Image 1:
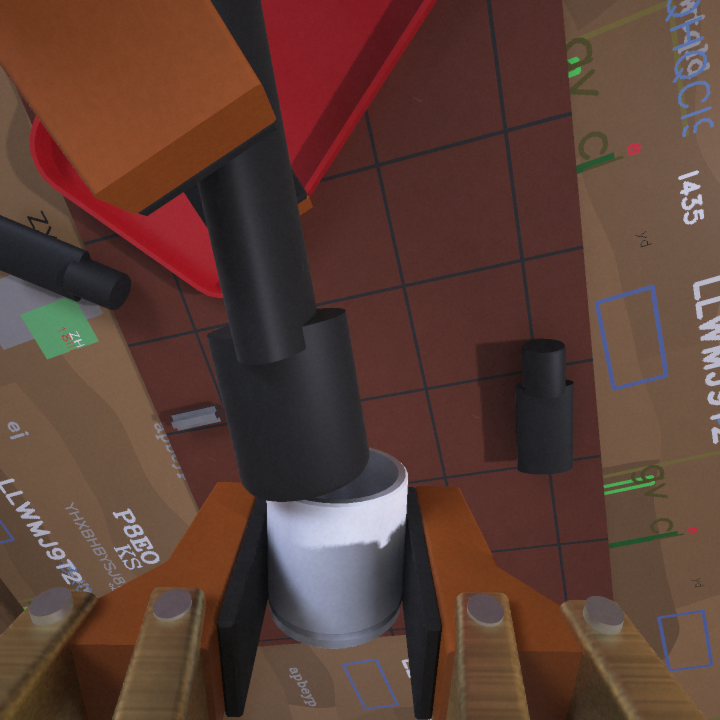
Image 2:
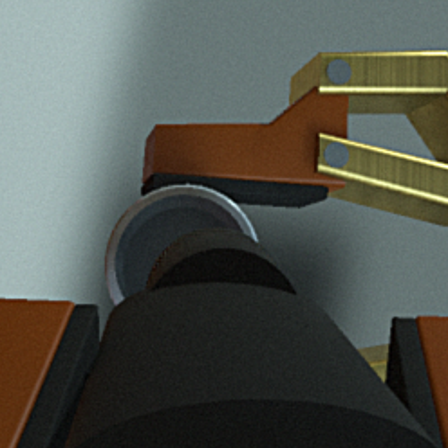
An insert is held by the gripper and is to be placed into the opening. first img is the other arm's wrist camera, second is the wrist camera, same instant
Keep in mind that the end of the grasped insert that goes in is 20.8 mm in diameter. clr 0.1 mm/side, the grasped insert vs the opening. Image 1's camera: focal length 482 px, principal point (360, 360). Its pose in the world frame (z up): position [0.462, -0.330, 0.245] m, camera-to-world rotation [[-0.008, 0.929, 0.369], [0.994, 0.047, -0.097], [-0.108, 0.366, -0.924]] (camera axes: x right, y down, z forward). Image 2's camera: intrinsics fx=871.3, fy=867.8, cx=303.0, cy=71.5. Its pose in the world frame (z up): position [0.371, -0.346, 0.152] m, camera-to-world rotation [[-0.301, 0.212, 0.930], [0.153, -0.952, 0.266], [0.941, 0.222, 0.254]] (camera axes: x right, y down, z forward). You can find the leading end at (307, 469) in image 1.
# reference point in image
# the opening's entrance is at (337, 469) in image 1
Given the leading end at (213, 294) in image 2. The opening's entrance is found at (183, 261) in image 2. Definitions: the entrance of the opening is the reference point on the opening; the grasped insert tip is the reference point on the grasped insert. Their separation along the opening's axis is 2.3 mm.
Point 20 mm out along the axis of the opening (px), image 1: (339, 356)
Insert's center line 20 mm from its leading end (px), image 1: (283, 349)
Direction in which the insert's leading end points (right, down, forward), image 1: [0.16, 0.96, 0.23]
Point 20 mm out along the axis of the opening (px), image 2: (184, 256)
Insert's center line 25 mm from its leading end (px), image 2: (222, 332)
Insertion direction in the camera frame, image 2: [-0.14, 0.25, 0.96]
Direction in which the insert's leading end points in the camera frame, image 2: [-0.15, 0.06, 0.99]
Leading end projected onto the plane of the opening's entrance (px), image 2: (212, 294)
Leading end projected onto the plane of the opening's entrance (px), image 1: (307, 482)
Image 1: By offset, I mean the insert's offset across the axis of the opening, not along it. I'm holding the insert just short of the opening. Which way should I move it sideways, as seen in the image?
Right.
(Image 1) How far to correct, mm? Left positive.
-5 mm
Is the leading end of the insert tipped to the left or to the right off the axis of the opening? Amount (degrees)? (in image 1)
10.7° right
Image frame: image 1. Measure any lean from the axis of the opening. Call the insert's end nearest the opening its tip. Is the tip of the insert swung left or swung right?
It's swung right.
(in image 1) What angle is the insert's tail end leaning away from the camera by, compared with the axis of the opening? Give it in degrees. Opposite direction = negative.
-0.6
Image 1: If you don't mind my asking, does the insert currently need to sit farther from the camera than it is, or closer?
farther
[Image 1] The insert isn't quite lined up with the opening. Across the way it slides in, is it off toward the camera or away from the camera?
toward
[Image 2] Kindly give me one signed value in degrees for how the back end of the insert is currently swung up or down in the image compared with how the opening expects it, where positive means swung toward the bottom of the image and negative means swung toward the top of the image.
+10.7°
